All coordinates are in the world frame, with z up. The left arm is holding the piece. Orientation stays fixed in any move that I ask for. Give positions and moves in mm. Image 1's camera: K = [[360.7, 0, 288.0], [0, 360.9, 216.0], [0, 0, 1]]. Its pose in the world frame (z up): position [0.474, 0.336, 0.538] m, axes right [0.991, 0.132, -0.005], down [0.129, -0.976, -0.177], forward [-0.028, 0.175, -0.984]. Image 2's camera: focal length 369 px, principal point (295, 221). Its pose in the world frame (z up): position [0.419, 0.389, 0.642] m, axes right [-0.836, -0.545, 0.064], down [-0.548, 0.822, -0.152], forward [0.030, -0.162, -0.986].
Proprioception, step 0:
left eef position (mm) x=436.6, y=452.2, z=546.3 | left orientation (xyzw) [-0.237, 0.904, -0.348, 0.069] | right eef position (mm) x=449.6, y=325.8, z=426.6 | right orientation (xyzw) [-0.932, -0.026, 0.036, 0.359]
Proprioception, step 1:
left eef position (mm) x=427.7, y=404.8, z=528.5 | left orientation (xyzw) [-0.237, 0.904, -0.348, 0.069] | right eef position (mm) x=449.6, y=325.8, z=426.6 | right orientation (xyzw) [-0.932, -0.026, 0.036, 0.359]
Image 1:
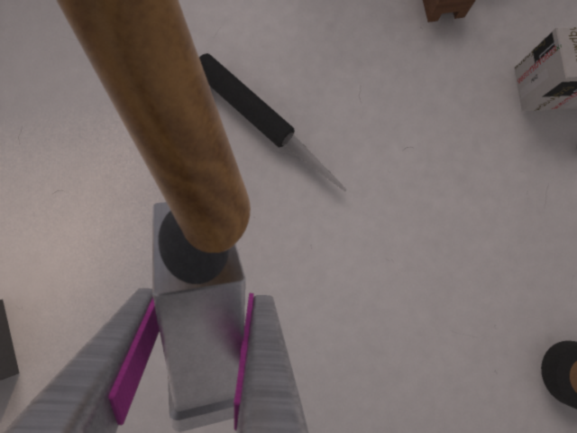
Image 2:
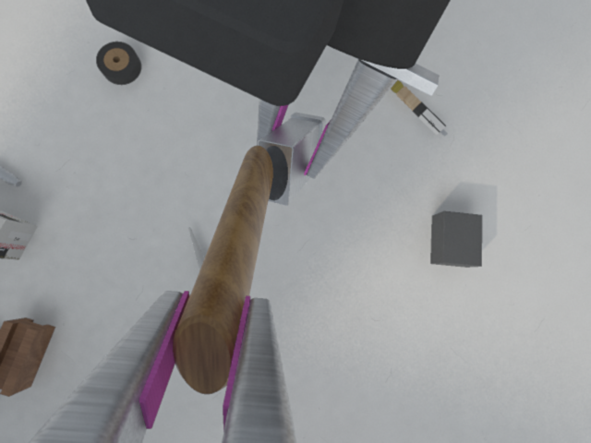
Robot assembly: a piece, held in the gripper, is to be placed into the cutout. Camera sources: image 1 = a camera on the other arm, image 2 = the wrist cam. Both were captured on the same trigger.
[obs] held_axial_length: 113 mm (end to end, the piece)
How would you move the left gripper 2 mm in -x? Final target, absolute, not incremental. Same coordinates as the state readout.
x=425.7, y=404.8, z=528.5
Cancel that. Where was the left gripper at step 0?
x=436.6, y=452.2, z=546.3
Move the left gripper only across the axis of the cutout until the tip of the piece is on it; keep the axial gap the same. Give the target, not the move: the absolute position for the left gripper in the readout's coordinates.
x=421.7, y=405.3, z=528.0
